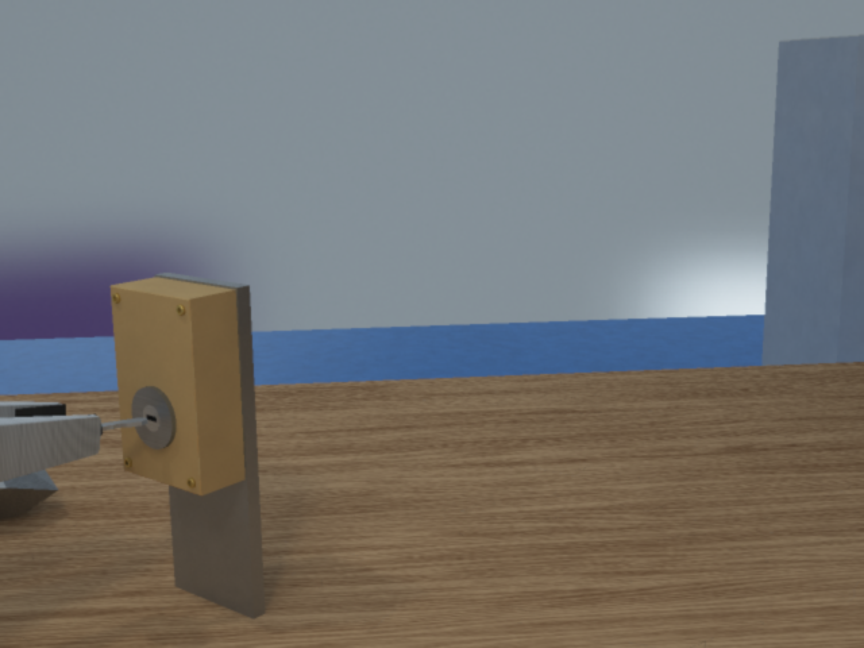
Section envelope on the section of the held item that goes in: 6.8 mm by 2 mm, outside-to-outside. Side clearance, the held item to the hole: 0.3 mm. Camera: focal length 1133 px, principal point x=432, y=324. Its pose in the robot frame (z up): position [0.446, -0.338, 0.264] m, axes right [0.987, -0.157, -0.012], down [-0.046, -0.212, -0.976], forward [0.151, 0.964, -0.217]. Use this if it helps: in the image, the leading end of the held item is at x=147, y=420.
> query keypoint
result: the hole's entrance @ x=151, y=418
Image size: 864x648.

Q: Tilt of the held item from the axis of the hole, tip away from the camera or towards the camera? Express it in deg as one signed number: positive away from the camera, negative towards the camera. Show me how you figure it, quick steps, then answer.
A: If it were straight, the held item would be seen about 55° from end-on
It's seen about 83° from end-on
Its rear end leans 83 - 55 = 28° away from the camera, so its tip points towards the camera
Answer: -28

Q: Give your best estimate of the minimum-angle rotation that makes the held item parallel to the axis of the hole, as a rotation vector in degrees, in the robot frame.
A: [-1, 1, 29]

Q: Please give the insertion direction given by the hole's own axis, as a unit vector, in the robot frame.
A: [0.74, 0.67, 0.00]

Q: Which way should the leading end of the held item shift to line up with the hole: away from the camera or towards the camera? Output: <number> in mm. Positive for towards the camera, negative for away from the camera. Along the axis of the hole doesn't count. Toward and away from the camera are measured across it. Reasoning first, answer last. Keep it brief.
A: Tip at x=147, y=420, hole at x=151, y=418
Gap along the axis ≈ 3.4 mm
Pushed straight in, it lands at x=153, y=418
Its miss has a component of 1.4 px towards the camera
Scale that way ≈ 1.25 px/mm
Offset = 1.4 / 1.25 = 1.1 mm
Answer: -1.1

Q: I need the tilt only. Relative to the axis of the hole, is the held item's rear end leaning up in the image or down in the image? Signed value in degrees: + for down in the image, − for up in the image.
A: -8

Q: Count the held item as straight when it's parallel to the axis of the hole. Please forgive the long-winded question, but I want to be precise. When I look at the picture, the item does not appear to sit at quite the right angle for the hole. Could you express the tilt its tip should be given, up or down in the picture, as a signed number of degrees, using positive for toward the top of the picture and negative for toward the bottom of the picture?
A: +8°
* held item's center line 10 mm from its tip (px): x=125, y=424
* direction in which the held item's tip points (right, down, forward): [0.92, -0.12, 0.37]
